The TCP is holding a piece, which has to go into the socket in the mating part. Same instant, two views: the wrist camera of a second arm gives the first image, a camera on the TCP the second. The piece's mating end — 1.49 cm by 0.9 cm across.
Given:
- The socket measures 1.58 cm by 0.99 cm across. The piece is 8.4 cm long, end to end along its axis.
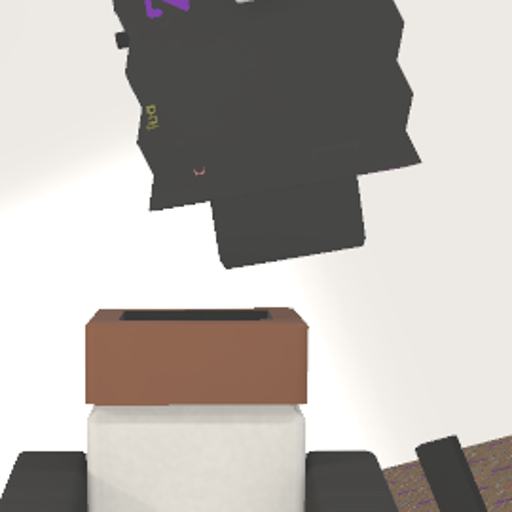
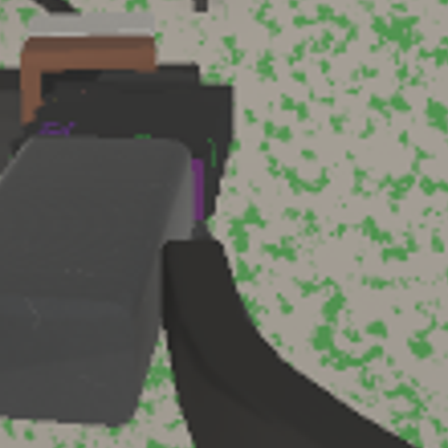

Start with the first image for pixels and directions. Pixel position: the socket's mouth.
(195, 315)
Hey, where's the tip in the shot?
(290, 256)
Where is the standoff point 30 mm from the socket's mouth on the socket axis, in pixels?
(196, 15)
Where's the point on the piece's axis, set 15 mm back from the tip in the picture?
(269, 112)
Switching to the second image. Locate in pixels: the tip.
(150, 97)
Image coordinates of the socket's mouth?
(89, 98)
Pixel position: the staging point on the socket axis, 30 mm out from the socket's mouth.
(82, 168)
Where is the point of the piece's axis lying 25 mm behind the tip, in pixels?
(123, 152)
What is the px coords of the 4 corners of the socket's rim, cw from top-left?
(40, 70), (136, 68), (138, 125), (43, 127)
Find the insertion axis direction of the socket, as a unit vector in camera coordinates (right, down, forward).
[0.07, -0.24, 0.97]
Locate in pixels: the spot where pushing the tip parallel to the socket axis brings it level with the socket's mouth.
(150, 85)
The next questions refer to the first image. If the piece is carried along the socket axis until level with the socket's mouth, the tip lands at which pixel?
(289, 312)
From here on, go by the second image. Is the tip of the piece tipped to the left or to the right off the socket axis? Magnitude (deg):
9 degrees right
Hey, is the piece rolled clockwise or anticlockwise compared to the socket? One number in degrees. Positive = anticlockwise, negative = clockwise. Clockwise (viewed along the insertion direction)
0
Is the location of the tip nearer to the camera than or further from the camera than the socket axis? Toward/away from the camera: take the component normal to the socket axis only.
nearer
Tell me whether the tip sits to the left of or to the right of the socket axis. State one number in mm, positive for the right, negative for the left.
9.9
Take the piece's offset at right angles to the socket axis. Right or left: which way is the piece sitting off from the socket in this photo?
right
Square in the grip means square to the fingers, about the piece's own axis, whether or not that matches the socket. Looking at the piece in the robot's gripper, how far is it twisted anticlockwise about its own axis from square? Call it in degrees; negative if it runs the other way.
2
